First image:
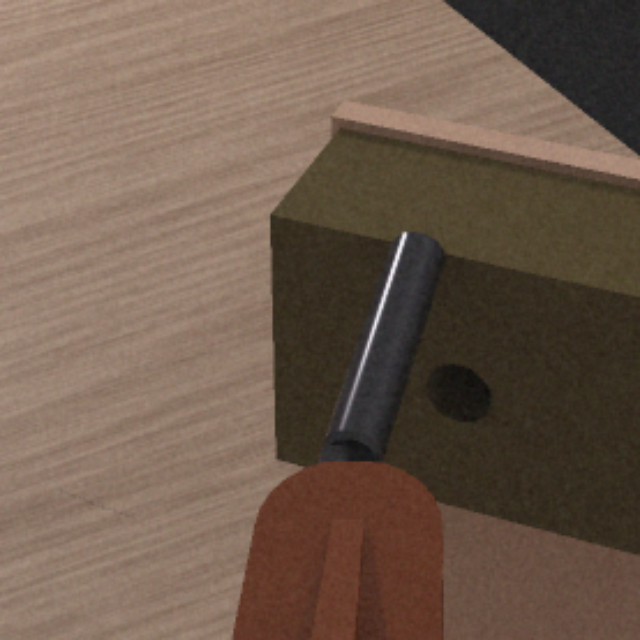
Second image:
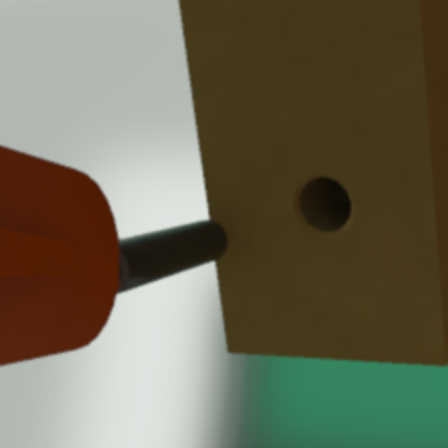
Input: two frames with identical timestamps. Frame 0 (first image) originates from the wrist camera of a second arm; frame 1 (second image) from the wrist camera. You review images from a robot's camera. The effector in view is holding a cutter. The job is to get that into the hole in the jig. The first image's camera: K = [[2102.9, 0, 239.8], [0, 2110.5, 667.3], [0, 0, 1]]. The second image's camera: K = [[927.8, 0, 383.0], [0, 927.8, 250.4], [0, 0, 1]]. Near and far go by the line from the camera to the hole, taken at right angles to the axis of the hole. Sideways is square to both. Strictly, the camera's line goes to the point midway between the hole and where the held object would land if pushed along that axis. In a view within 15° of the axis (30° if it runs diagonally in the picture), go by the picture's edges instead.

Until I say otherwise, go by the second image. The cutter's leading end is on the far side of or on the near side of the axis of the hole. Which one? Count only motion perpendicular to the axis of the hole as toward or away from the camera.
far side
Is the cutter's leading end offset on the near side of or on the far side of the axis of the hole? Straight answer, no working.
far side
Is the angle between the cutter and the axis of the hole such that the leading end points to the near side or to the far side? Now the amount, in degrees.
far side, 11.5°
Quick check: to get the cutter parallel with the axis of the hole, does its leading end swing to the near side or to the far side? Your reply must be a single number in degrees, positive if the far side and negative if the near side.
-11.5
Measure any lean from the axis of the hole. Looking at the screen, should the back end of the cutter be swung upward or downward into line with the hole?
downward
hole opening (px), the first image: (456, 396)
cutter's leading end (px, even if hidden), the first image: (418, 251)
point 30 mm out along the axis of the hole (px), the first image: (357, 554)
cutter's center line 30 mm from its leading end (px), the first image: (354, 446)
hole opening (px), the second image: (323, 205)
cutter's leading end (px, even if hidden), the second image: (208, 240)
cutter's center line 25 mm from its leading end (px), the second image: (128, 263)
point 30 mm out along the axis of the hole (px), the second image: (214, 268)
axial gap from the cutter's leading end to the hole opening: 0.7 mm
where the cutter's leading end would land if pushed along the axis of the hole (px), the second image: (211, 239)
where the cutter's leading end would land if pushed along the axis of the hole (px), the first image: (420, 247)
